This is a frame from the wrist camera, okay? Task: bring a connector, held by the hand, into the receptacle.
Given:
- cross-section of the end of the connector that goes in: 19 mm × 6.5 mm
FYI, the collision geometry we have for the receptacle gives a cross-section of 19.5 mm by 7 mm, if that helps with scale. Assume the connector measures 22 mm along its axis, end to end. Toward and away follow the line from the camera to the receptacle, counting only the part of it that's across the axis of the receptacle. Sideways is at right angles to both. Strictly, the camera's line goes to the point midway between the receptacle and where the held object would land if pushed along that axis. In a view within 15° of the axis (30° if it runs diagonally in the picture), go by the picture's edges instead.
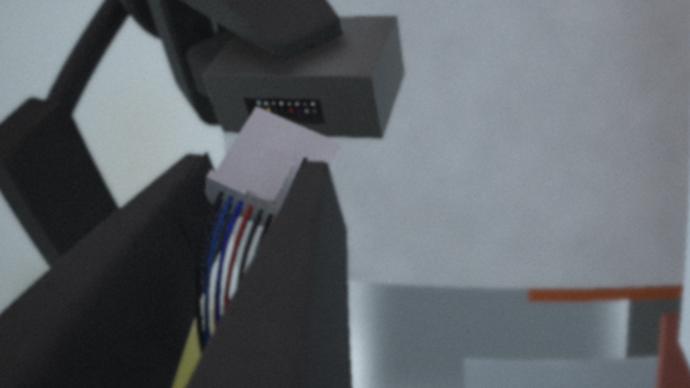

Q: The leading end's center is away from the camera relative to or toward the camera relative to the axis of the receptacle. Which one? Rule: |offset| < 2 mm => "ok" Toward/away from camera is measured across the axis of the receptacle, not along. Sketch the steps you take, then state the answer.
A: Leading end at (296, 135), receptacle at (284, 111)
Gap along the axis ≈ 12.7 mm
Pushed straight in, it lands at (314, 99)
Its miss has a component of 25.3 px toward the camera
Scale that way ≈ 3.27 px/mm
Offset = 25.3 / 3.27 = 7.7 mm
Final answer: Toward
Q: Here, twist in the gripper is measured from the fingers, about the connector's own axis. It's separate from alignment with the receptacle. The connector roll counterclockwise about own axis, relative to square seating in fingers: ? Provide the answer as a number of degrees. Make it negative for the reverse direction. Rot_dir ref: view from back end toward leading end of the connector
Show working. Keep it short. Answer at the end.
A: Across its leading end, its midline runs from (254, 116) to (338, 152)
Square in the fingers, that would run from (256, 132) to (338, 137)
So it's rolled about 26° clockwise
Final answer: -26
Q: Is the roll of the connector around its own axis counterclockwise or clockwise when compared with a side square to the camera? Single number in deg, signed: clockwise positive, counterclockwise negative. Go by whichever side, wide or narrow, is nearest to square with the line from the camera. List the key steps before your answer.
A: Across its leading end, its midline runs from (254, 116) to (338, 152)
Square to the camera, that would run from (256, 111) to (335, 157)
So it's rolled about 10° counterclockwise
Final answer: -10
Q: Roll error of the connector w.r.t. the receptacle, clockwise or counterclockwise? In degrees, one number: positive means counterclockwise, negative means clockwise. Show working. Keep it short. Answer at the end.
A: Across its leading end, its midline runs from (254, 116) to (338, 152)
Matched to the receptacle, that would run from (256, 132) to (338, 137)
So it's rolled about 26° clockwise
Final answer: -26
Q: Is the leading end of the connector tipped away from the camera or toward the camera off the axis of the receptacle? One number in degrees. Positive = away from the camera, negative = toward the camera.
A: -1
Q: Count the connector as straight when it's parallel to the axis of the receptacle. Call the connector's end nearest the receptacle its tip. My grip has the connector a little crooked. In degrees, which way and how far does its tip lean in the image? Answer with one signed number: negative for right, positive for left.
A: -2°
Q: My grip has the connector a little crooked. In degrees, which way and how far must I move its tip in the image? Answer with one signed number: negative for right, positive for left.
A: 2°
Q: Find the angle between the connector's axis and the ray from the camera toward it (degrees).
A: 46°
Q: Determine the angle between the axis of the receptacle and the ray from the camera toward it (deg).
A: 44°
